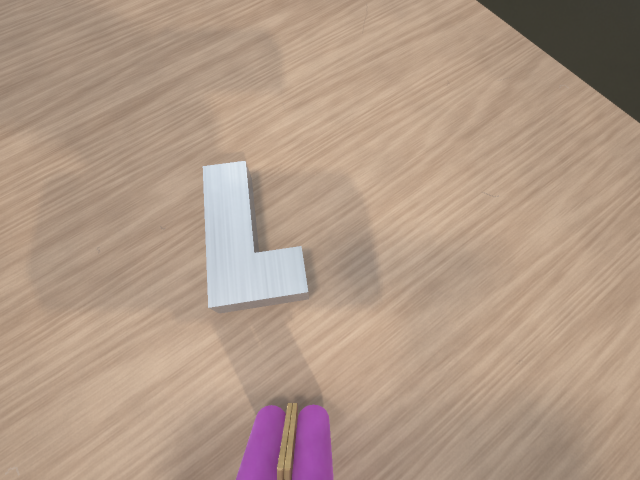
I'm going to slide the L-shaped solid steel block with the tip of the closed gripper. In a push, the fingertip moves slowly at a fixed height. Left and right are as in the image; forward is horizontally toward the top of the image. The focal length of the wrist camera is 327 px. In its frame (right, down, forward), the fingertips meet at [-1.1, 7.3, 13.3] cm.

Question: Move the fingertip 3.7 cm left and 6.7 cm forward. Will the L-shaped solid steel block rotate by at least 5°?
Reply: Yes

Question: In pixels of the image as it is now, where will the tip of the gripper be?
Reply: [220, 261]

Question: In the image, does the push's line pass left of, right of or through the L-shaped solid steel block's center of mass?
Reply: Left of it
